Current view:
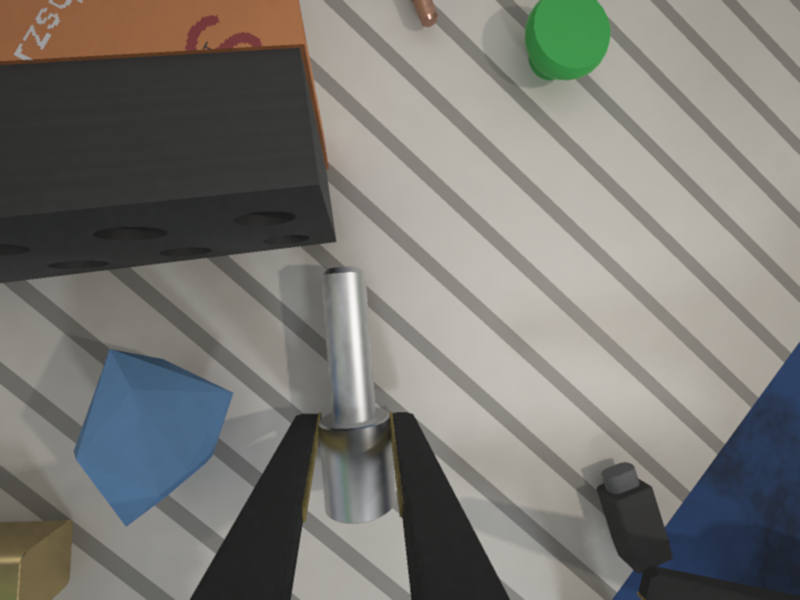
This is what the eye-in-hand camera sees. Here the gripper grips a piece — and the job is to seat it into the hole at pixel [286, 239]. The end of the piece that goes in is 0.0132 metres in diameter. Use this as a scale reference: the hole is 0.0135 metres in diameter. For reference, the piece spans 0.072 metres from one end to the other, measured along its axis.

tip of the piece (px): (342, 267)
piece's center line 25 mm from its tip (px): (349, 350)
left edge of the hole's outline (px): (263, 242)
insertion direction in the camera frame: [-0.14, -0.99, 0.01]
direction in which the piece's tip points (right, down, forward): [-0.07, -1.00, -0.01]
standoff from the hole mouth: 10.4 mm
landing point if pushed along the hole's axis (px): (338, 233)

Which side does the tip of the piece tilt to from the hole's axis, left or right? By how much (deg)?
4° right

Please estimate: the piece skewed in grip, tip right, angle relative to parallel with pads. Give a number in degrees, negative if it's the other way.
-6

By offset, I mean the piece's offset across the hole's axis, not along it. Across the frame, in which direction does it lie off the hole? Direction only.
right

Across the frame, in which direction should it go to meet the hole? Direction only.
left

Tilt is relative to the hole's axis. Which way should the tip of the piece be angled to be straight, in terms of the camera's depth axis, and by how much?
Away from the camera, 2°

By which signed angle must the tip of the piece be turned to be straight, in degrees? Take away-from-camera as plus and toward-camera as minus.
+2°
